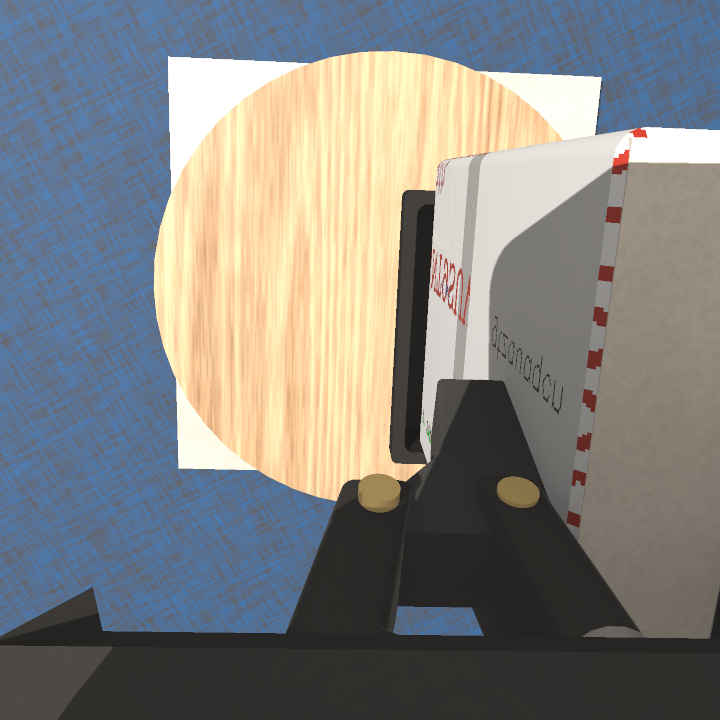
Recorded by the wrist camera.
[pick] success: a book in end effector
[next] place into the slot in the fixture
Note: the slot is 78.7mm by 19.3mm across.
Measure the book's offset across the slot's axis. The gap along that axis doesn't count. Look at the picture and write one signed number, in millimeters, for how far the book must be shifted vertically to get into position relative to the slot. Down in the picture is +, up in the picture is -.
+12 mm
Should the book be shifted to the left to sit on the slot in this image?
Yes
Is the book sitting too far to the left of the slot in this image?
No
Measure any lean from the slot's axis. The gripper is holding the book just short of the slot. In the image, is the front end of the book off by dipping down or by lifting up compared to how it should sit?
up
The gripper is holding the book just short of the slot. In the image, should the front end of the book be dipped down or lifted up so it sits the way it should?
down
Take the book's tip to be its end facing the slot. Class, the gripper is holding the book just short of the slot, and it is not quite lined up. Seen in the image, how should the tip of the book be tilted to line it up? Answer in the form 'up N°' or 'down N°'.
down 2°
